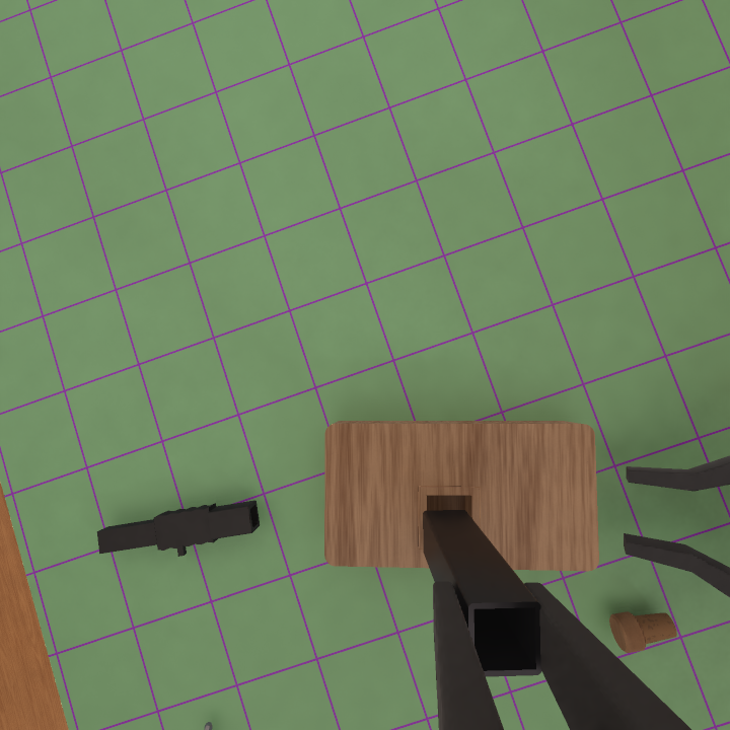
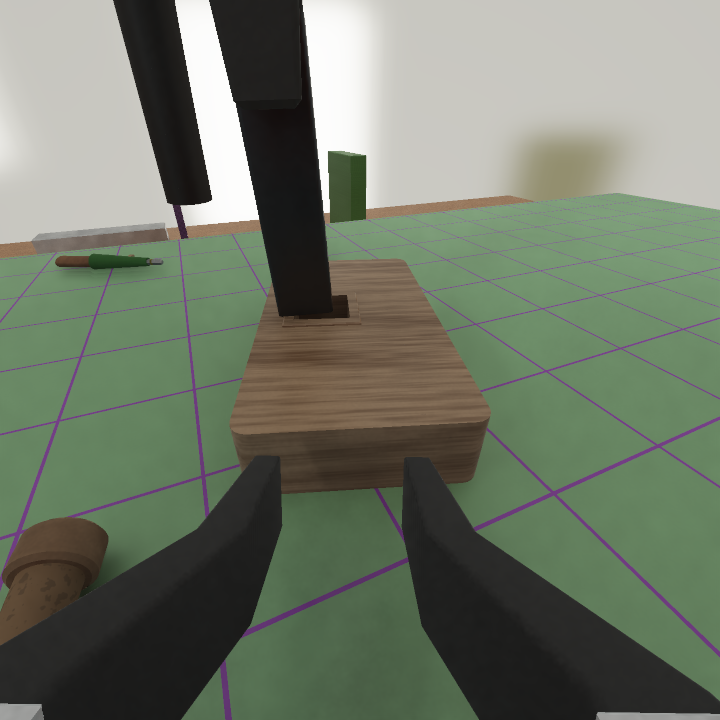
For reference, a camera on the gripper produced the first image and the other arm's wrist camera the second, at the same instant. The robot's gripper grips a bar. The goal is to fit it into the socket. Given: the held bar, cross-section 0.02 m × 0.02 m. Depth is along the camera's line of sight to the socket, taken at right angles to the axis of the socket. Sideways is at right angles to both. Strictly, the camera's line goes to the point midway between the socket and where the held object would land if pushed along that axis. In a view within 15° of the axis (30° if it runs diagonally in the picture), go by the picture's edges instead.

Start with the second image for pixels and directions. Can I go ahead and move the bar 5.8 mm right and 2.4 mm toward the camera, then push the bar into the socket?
No. Tilt the bar's tail end 3° right and 4° away from the camera, pivoting on its tip. Then make that move, and guide it straight in.
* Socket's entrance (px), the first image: (449, 518)
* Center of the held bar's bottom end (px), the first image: (445, 532)
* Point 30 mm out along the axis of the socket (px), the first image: (459, 539)
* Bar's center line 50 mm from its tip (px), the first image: (475, 585)
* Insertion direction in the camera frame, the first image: [0.06, 0.06, 1.00]
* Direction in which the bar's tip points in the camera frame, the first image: [-0.02, 0.01, 1.00]
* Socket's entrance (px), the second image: (322, 306)
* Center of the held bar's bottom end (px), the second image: (306, 301)
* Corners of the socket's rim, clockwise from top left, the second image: (296, 296), (347, 294), (350, 317), (293, 319)
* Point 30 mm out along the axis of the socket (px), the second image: (317, 225)
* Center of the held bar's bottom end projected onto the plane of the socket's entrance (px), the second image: (306, 304)
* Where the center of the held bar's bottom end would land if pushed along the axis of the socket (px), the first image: (444, 531)
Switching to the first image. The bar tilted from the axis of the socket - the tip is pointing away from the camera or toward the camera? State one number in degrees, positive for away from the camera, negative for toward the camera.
-5
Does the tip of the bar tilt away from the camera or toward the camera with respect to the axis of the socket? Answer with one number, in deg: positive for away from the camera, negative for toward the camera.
-5
